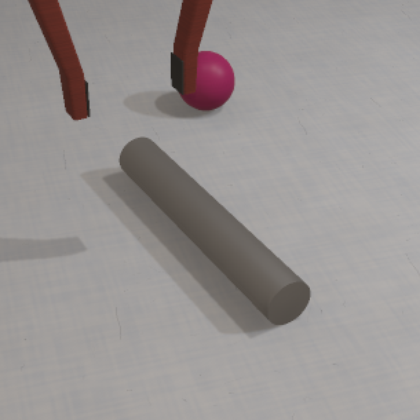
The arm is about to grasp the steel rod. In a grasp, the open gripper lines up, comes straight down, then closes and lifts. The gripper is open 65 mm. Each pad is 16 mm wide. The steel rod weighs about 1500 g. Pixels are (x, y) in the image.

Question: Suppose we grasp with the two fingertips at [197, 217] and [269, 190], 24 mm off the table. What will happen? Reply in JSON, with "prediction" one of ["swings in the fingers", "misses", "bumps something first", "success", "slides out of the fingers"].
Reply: {"prediction": "bumps something first"}
